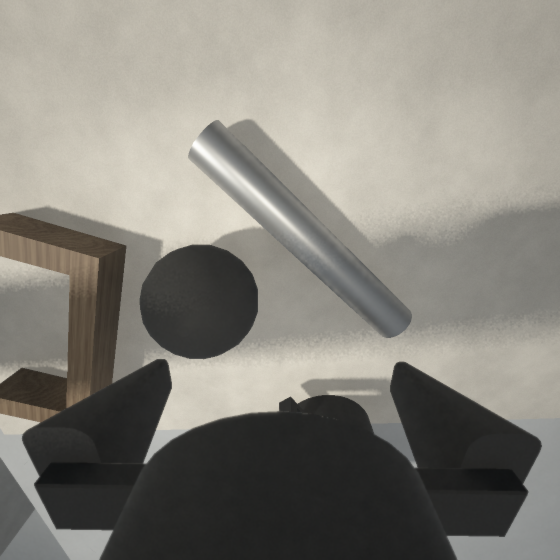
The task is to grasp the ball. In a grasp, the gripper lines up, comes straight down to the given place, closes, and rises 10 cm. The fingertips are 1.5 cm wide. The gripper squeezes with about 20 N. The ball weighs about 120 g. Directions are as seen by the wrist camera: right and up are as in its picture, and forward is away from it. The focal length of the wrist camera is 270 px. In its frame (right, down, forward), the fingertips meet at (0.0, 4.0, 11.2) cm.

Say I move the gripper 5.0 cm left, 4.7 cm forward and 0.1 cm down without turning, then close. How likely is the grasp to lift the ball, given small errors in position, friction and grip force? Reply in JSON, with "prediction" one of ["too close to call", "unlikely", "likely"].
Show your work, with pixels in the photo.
Open fingertips: (117, 347) and (272, 349)
Their height above the table: 6.1 cm
Way in: clear.
The fingers overlap it by 0.9 cm from their tips.
They meet a corner or a slope.
That's too steep for friction to hold.
Answer: {"prediction": "unlikely"}
